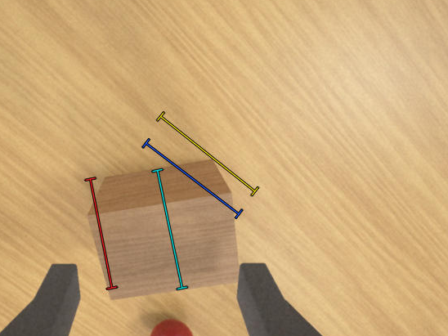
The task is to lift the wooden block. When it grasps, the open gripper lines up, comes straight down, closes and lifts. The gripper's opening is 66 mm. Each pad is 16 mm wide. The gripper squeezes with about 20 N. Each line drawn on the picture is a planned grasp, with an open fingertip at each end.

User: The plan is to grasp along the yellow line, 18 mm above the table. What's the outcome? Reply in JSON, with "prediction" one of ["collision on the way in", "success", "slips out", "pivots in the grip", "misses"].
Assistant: {"prediction": "slips out"}
